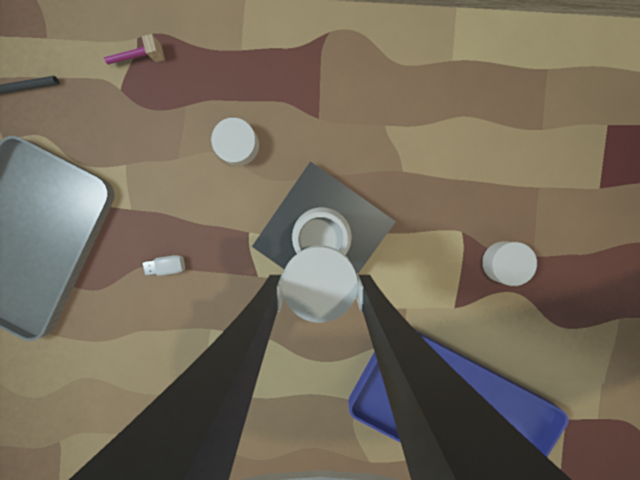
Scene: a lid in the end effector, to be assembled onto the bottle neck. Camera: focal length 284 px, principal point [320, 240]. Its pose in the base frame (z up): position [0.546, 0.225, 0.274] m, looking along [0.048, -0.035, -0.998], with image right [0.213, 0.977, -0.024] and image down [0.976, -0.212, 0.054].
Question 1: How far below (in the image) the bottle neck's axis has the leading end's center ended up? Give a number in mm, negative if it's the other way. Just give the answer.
22.2
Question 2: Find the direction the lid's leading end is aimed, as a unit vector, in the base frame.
[0.01, 0.03, -1.00]
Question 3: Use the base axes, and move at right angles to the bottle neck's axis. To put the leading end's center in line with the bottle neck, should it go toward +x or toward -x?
-x
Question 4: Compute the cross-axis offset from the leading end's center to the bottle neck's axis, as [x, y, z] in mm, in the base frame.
[-21.8, 4.5, 0.0]
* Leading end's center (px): [320, 279]
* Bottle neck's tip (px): [320, 239]
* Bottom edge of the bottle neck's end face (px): [320, 266]
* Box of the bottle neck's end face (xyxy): [294, 212, 347, 266]
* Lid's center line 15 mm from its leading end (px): [319, 284]
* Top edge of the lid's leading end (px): [320, 245]
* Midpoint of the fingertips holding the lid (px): [319, 284]
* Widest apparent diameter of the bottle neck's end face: 53 px
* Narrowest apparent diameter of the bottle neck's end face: 53 px
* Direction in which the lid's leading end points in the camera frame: [0.05, -0.05, 1.00]
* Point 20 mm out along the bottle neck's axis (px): [320, 241]
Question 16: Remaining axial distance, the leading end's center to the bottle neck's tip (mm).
Unclear when looking along the axis: probably 0 to 15 mm. A side view would settle it.
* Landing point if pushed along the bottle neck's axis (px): [321, 276]
